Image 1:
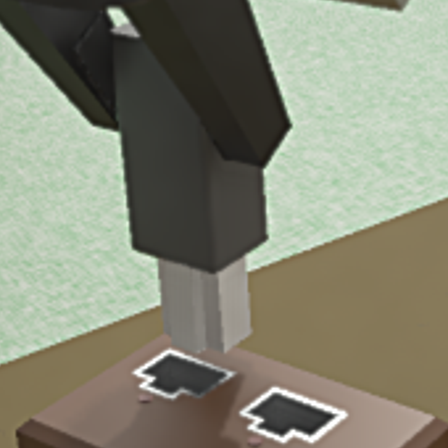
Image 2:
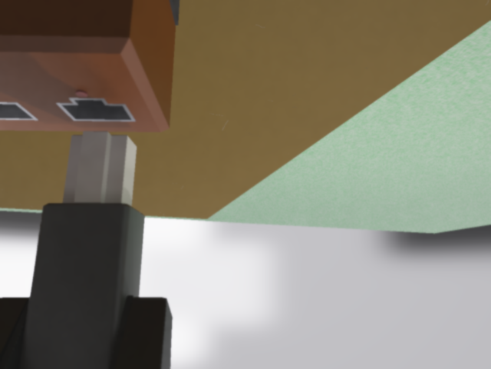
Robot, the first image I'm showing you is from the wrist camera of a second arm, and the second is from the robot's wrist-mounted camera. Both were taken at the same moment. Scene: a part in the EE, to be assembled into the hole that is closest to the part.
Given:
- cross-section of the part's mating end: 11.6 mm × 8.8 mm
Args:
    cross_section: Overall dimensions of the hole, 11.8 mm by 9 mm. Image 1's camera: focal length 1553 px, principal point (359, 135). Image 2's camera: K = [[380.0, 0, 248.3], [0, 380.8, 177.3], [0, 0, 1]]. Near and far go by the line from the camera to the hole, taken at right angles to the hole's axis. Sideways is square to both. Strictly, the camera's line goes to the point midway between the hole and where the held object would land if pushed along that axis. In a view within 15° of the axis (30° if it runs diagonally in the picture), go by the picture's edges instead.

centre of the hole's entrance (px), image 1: (183, 373)
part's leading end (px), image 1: (207, 334)
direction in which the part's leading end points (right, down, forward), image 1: [0.04, 0.92, 0.38]
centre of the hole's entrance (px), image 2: (98, 112)
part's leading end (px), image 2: (105, 140)
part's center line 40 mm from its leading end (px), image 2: (83, 340)
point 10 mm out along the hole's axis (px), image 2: (92, 159)
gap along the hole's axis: 4 mm
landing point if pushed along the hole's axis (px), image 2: (107, 124)
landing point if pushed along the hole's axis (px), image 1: (209, 356)
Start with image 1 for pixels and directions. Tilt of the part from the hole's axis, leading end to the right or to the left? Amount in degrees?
0°
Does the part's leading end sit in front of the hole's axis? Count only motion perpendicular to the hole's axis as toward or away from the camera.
no
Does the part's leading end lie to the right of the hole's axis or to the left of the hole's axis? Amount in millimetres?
right, 4 mm
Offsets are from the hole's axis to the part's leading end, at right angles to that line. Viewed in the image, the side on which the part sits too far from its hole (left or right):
Right
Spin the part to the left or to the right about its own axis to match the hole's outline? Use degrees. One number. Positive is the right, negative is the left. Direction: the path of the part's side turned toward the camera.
-2
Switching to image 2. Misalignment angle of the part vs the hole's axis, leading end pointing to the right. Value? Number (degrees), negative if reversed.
0
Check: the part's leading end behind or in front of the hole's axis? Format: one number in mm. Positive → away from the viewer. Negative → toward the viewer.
5
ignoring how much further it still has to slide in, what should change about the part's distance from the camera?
make it closer
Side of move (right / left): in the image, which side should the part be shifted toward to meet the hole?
Left
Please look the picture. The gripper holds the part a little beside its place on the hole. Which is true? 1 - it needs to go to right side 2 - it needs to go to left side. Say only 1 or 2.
2
